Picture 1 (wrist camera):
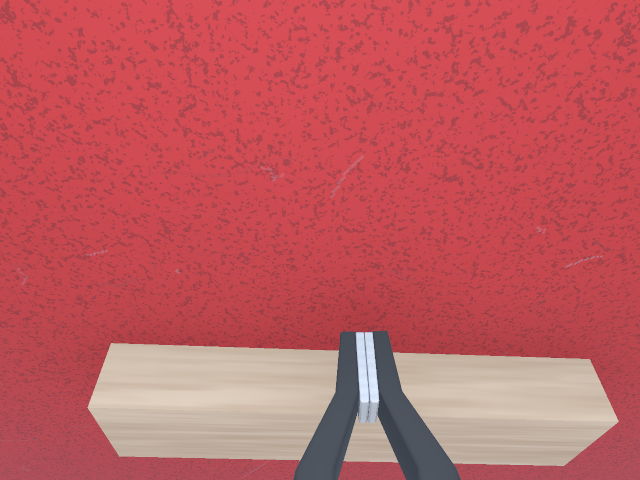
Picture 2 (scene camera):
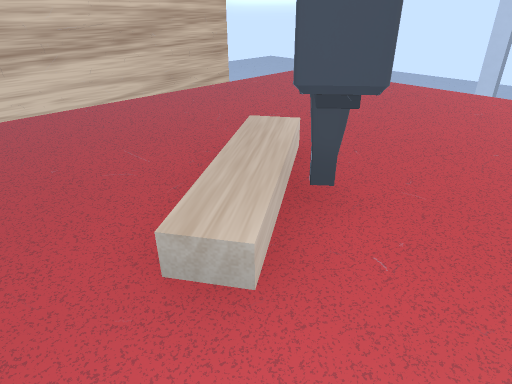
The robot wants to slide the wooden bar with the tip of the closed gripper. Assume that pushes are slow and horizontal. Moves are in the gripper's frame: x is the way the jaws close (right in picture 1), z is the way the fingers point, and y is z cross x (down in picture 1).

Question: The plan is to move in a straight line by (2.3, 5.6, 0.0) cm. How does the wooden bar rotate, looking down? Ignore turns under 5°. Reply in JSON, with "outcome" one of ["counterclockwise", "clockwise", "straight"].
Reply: {"outcome": "clockwise"}

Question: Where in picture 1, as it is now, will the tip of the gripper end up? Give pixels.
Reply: (417, 419)

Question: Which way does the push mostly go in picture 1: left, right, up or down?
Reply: down

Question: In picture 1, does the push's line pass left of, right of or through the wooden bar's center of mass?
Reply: Right of it
